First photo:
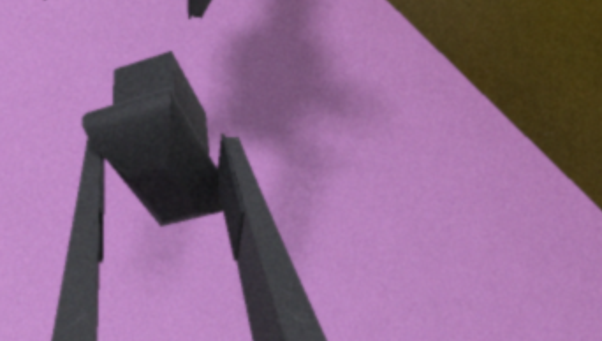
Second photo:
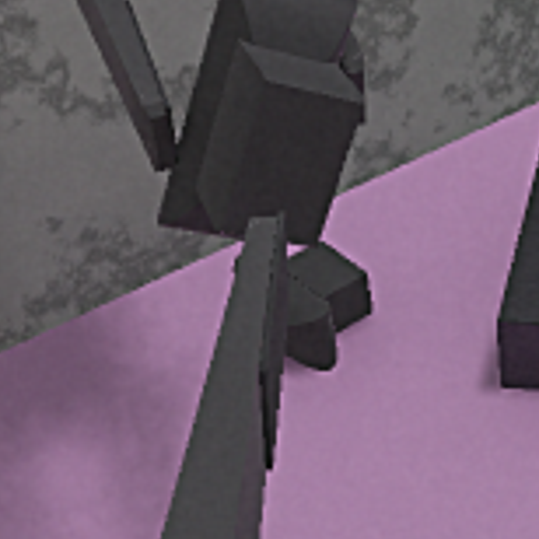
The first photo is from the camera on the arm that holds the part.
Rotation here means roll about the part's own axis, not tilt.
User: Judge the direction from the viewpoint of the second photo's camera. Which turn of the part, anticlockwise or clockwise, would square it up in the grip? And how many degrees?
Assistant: 26° anticlockwise
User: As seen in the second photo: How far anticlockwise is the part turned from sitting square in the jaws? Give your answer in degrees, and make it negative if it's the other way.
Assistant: -26
